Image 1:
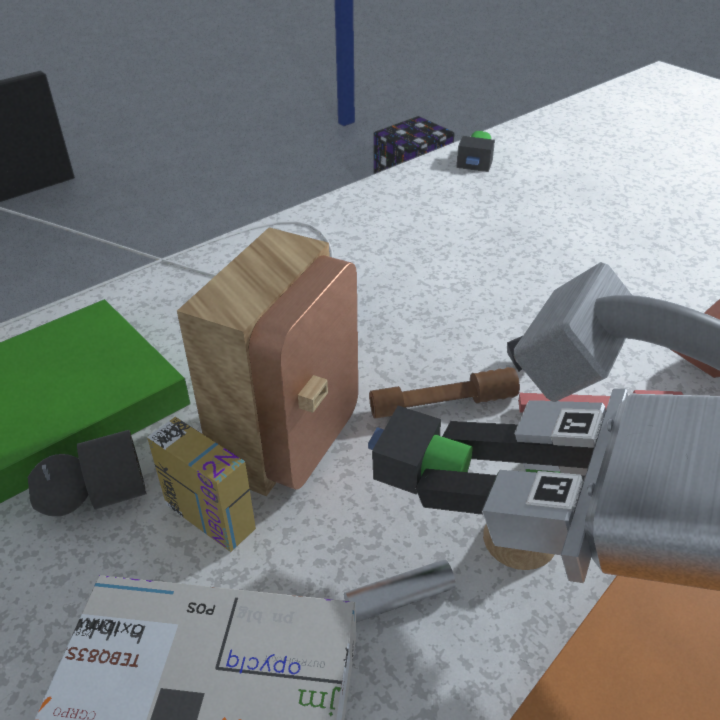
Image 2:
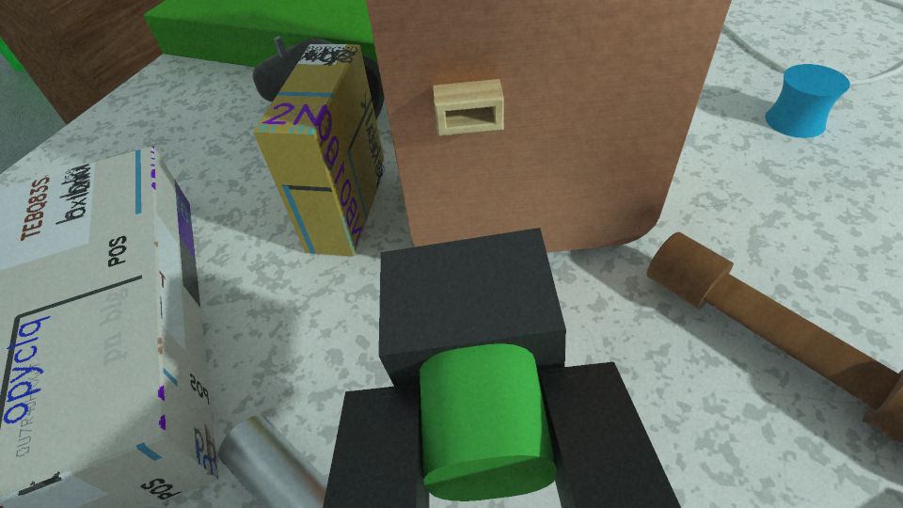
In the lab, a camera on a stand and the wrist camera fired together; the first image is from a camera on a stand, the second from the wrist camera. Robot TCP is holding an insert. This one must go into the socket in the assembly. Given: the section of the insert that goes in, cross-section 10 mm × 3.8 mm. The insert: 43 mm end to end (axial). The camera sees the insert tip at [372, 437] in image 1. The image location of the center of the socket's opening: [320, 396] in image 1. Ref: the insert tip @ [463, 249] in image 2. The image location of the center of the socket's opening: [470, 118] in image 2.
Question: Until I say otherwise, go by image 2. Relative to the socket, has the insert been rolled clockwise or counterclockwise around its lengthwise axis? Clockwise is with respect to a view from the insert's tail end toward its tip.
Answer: counterclockwise

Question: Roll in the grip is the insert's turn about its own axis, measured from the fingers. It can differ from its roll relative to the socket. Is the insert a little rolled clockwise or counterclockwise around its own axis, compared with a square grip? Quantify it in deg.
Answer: counterclockwise, 3°

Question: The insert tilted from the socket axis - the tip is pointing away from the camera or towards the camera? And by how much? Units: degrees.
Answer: 0°

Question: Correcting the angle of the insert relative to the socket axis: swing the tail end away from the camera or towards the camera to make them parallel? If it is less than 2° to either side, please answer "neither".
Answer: neither

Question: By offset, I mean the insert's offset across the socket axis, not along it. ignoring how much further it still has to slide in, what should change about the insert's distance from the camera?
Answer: make it closer
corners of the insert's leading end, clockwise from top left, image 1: [376, 427], [377, 432], [368, 448], [367, 443]
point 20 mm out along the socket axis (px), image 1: [360, 409]
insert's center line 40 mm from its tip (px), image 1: [458, 466]
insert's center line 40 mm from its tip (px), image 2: [488, 458]
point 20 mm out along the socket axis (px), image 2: [479, 180]
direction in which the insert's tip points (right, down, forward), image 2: [-0.07, -0.75, 0.65]
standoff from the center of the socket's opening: 28 mm
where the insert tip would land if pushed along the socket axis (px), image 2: [454, 159]
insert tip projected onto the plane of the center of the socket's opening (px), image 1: [317, 418]

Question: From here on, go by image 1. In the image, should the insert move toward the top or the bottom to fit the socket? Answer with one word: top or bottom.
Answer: top

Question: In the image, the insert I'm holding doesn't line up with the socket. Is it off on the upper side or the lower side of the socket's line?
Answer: lower
